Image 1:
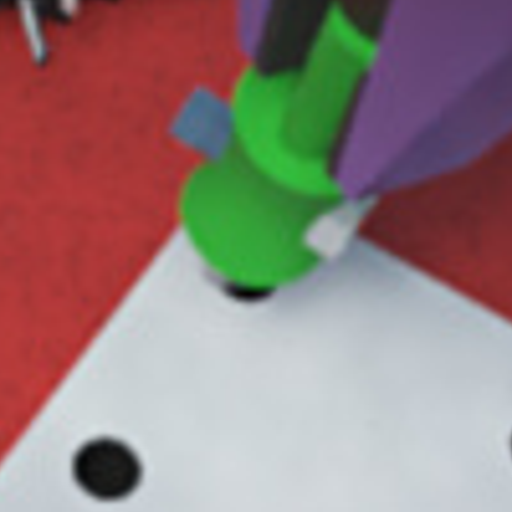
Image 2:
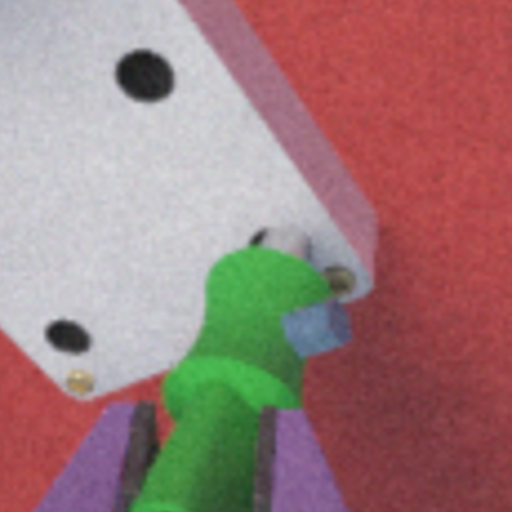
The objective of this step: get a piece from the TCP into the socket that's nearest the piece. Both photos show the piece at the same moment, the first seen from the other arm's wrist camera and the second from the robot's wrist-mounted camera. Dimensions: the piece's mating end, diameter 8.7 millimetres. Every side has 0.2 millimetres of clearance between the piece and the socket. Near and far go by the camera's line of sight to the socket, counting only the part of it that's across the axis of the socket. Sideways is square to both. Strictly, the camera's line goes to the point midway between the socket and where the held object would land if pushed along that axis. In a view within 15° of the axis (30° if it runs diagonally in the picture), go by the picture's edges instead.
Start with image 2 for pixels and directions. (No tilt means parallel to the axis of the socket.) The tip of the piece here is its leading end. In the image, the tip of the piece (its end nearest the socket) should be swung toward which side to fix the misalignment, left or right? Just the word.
left
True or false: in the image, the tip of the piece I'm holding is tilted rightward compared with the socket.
True
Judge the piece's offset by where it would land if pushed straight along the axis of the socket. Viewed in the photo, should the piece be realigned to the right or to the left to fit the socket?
Left
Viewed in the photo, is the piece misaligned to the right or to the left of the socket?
Right
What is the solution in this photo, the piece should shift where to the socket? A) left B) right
A
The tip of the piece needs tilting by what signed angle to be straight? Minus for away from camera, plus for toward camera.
-2.1°
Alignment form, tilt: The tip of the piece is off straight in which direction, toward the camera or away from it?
The tip is off straight by 2.1° toward the camera.
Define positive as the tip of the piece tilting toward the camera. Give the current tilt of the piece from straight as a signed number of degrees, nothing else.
2.1
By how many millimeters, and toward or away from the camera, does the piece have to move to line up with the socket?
2.6 mm away from the camera.
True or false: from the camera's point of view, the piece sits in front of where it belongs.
True
